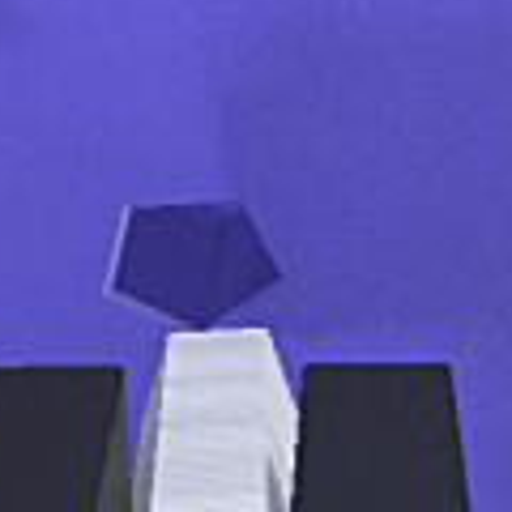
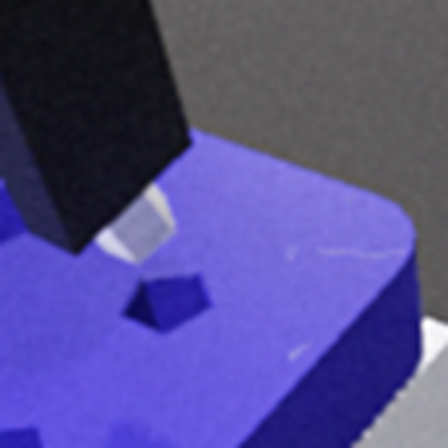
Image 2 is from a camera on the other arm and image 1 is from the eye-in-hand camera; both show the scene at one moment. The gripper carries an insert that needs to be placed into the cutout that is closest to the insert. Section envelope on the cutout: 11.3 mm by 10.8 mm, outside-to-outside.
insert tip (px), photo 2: (141, 230)
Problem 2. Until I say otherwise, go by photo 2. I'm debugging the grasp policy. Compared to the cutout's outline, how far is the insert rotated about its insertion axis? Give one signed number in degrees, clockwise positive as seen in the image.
4°
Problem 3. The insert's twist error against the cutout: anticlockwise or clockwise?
The twist error is clockwise.
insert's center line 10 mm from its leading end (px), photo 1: (214, 491)
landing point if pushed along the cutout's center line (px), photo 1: (232, 280)
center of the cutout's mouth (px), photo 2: (167, 300)
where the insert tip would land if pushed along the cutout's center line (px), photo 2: (158, 286)
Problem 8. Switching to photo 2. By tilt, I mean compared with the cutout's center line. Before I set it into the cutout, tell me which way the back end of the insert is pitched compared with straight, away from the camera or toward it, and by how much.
Toward the camera by 7°
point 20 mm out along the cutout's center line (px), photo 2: (128, 174)
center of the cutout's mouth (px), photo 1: (191, 266)
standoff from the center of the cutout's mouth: 9.4 mm
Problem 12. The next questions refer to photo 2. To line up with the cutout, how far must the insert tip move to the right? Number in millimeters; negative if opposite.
0.6
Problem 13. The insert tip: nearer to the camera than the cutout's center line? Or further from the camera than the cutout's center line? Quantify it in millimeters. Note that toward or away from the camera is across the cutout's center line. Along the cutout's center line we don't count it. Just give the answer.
further, 2.9 mm
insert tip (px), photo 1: (219, 396)
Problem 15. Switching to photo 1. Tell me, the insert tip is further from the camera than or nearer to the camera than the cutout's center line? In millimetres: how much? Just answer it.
further, 0.8 mm
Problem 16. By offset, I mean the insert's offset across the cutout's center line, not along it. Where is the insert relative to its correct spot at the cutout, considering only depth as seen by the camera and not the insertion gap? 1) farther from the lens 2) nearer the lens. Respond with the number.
1
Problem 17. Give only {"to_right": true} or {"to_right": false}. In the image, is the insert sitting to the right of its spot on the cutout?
{"to_right": true}
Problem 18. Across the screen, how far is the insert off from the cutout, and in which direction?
2.8 mm to the right
